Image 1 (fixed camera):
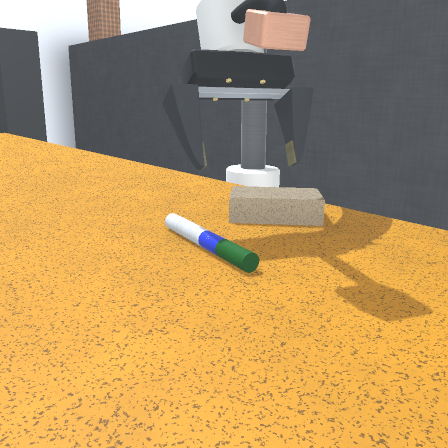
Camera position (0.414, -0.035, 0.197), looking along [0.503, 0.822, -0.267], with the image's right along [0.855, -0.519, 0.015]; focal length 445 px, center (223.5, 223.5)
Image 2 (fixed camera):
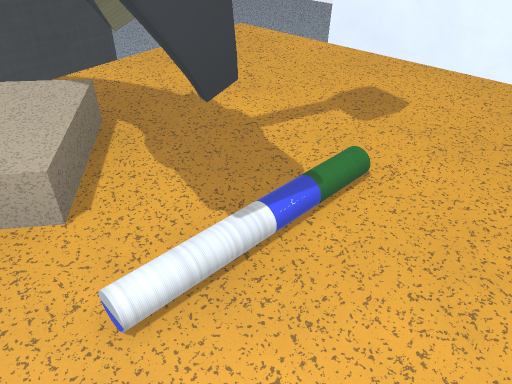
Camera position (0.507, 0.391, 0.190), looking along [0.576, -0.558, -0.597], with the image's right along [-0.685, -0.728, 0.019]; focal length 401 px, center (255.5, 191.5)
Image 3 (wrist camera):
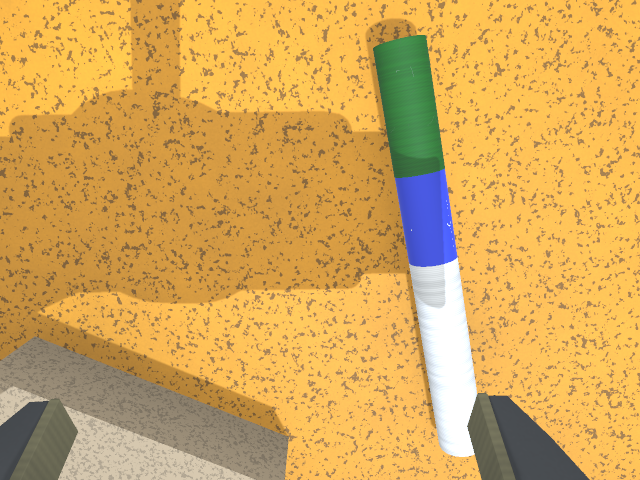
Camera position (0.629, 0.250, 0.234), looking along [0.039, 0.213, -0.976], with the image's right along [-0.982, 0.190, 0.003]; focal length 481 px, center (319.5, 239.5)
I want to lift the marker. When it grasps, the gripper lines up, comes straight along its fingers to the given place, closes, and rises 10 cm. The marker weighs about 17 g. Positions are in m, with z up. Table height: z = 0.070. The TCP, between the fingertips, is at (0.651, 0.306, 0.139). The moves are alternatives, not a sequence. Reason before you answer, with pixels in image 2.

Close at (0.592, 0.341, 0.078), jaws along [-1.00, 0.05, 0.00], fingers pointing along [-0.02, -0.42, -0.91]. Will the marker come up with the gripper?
Open fingertips: (131, 218) and (270, 370)
Their height above the table: 0.008 m
Way in: clear.
The fingers overlap it by 0.012 m from their tips.
Width at the pads: 0.016 m
Once gripped, the pads press on it about 10° from head-on.
Weight: about 17 g
Center of mass: (262, 218)
The pads can hold that.
Answer: Yes.

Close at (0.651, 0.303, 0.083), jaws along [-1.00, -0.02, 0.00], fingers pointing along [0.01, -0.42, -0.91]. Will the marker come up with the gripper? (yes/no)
Open fingertips: (134, 132) and (243, 205)
Their height above the table: 0.013 m
Way in: a finger hits the marker at (239, 215).
Answer: no

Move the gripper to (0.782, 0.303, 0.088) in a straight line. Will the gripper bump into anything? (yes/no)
Path of the gripper's tip: (162, 49) to (67, 78)
Height above the table: 0.069 m to 0.018 m
After 0.119 m, a finger hits the sponge at (81, 100).
Answer: yes

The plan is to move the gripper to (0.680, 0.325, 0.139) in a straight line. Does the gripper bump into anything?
Path of the gripper's tip: (162, 49) to (84, 41)
Height above the table: 0.069 m to 0.069 m
Nothing is in the way.
Answer: No.

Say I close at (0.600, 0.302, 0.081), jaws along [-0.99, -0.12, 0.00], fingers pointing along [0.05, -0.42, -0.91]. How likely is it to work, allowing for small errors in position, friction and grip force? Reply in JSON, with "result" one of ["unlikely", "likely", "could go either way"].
Open fingertips: (182, 176) and (345, 267)
Their height above the table: 0.011 m
Way in: clear.
The fingers overlap it by 0.008 m from their tips.
Width at the pads: 0.015 m
Once gripped, the pads press on it about 10° from head-on.
Weight: about 17 g
Center of mass: (262, 218)
The pads can hold that.
Answer: {"result": "likely"}
